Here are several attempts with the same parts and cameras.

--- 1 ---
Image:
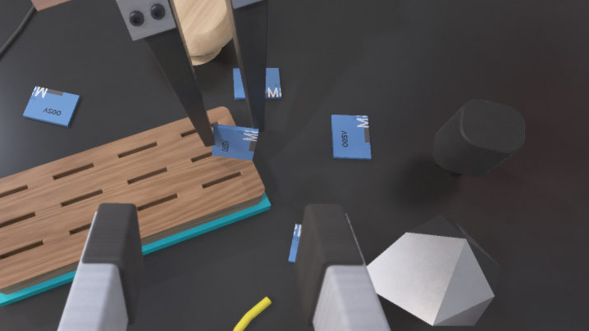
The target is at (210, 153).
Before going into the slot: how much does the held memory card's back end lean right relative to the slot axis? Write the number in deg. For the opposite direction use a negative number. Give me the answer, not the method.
0

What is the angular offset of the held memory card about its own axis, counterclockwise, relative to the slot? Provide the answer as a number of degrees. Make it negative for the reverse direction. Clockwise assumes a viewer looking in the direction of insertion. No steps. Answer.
-29

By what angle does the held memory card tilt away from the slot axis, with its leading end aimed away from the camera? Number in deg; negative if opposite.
0
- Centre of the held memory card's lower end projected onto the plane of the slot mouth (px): (231, 158)
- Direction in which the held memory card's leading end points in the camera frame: [0.00, 0.32, 0.95]
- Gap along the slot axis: 2.5 mm

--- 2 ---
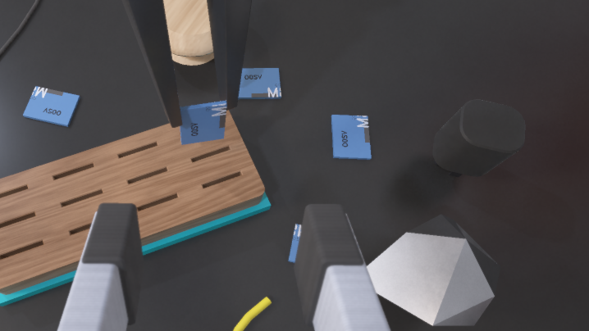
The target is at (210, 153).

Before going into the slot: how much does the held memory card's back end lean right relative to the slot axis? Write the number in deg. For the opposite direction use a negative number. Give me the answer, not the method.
0

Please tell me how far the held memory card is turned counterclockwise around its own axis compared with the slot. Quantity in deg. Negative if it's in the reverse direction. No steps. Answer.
-11

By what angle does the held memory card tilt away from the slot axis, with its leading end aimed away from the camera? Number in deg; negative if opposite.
-2
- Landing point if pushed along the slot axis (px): (202, 155)
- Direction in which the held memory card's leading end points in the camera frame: [-0.01, 0.35, 0.94]
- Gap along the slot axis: 18.0 mm

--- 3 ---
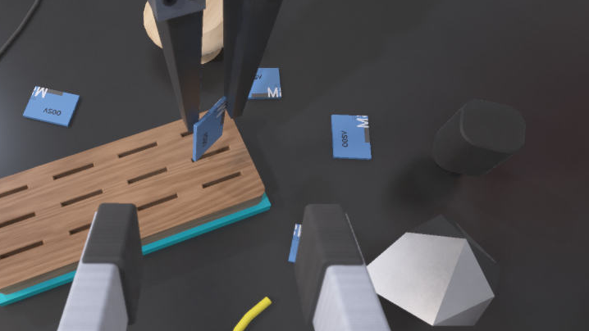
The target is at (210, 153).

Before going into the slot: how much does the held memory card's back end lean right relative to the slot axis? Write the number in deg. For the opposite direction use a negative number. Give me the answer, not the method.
2

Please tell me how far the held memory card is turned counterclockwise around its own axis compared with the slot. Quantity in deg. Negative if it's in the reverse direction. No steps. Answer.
29

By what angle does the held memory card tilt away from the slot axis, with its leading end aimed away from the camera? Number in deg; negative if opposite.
-5
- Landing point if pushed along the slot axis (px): (207, 158)
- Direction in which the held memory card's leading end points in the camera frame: [-0.04, 0.40, 0.92]
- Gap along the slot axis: 13.6 mm

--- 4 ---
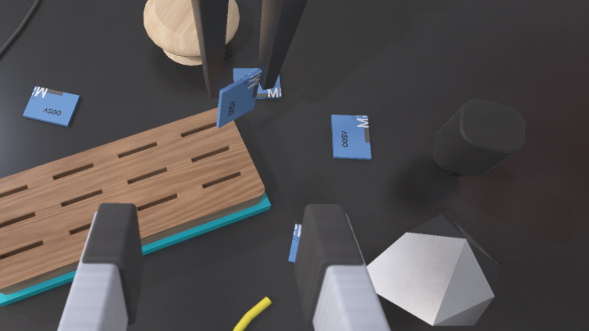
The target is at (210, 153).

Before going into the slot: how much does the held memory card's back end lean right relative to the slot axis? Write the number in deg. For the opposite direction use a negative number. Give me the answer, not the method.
1

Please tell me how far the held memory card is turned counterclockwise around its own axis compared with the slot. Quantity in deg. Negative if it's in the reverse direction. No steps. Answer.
13

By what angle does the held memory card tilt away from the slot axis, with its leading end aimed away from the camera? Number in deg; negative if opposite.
-1
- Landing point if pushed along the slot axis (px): (232, 138)
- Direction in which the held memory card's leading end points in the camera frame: [-0.03, 0.33, 0.94]
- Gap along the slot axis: 22.9 mm

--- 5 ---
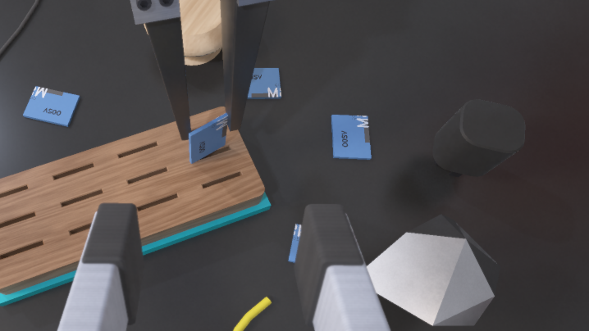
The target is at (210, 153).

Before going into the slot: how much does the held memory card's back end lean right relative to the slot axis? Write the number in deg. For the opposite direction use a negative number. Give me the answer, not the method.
1

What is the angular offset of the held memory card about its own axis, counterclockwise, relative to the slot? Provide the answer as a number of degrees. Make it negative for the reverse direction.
12

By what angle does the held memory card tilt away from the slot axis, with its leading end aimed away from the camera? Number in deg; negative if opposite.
0
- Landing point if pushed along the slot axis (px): (207, 153)
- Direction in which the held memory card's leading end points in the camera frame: [-0.01, 0.32, 0.95]
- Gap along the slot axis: 0.3 mm

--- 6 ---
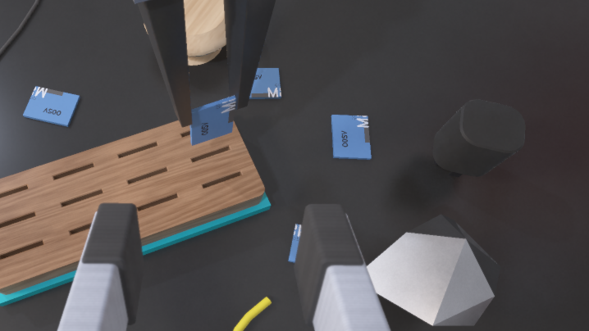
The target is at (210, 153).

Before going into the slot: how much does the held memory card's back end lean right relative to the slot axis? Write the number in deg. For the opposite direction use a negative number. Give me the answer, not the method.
0

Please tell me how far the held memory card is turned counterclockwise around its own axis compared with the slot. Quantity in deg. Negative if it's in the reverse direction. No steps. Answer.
0

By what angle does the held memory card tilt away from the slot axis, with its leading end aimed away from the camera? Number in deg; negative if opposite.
0
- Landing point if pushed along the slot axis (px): (210, 153)
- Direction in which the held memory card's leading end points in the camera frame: [0.00, 0.32, 0.95]
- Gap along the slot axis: 18.7 mm

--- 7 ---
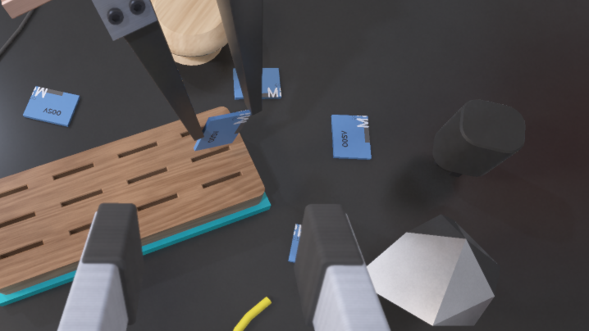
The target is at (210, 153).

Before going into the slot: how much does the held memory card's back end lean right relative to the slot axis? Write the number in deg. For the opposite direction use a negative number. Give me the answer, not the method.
15

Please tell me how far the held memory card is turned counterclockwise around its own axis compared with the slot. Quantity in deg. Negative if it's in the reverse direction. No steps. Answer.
0

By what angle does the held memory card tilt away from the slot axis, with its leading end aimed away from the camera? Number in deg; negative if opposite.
-1
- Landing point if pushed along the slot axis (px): (212, 156)
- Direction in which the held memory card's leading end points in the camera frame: [-0.26, 0.31, 0.91]
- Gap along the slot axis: 12.7 mm

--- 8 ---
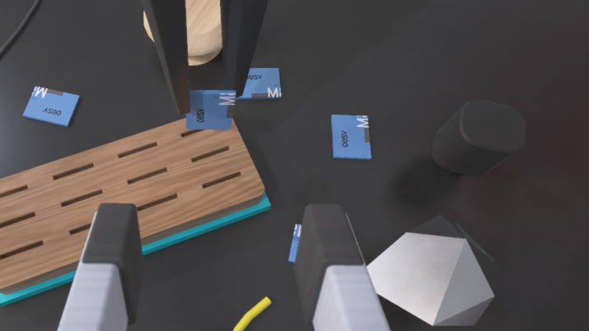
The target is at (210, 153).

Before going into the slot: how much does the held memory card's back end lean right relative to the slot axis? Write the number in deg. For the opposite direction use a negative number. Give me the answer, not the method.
1

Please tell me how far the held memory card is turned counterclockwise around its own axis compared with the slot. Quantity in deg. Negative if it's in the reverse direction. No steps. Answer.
-21

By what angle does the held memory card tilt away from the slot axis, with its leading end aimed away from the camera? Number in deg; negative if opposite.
0
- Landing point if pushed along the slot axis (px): (207, 151)
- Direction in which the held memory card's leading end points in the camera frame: [-0.02, 0.32, 0.95]
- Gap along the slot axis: 26.7 mm
